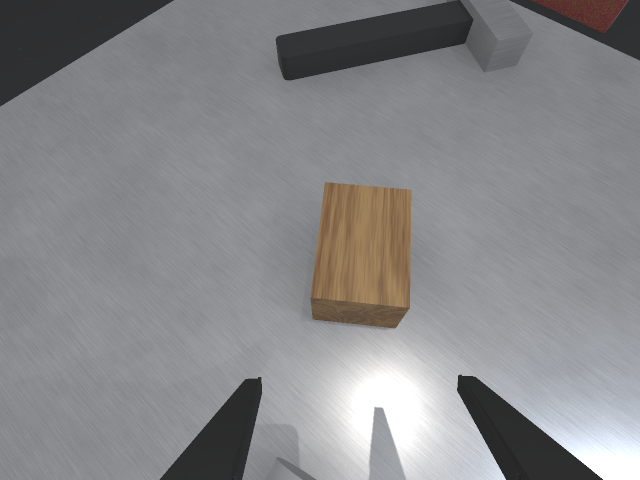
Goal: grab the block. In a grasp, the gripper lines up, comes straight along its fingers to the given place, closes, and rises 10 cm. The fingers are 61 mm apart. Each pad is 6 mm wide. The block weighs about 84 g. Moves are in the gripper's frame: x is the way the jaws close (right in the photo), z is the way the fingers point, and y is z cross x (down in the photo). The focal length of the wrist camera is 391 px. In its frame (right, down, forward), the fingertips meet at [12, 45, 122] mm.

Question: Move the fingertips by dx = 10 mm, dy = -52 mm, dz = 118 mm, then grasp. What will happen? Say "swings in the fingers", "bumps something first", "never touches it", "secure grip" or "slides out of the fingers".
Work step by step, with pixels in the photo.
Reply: Open fingertips: [303, 179] and [410, 178]
Their height above the table: 41 mm
Way in: clear.
The fingers overlap it by 5 mm from their tips.
They meet a corner or a slope.
That's too steep for friction to hold.
Answer: slides out of the fingers
